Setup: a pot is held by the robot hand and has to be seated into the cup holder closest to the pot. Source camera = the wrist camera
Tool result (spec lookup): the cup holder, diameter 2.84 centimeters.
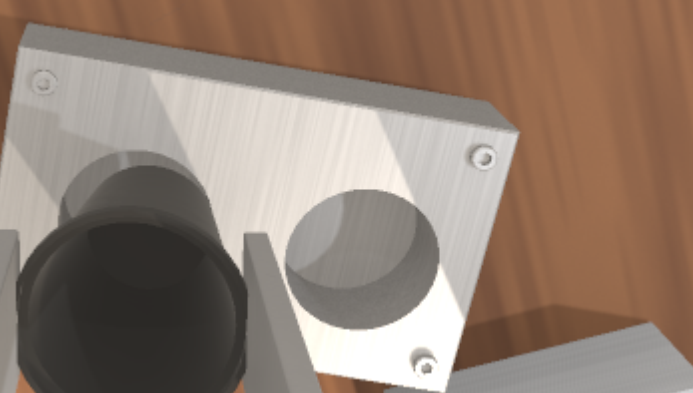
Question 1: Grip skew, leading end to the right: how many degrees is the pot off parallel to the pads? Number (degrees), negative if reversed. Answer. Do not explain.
4

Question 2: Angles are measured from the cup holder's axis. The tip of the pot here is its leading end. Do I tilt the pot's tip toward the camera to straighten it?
Yes.

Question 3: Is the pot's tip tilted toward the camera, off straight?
No.

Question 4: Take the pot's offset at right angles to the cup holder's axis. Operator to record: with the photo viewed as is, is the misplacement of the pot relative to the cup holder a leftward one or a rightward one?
Rightward

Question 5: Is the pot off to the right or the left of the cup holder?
It's off to the right.

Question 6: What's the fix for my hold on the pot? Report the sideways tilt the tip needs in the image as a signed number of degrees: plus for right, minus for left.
-4°

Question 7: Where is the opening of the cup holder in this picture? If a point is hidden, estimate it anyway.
[135, 223]

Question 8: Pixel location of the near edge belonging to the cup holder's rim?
[133, 150]

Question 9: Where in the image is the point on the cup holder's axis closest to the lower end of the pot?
[135, 226]

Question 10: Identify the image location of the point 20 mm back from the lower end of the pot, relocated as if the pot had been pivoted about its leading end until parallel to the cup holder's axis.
[150, 279]

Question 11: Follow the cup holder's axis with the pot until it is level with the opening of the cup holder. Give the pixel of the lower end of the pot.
[148, 226]
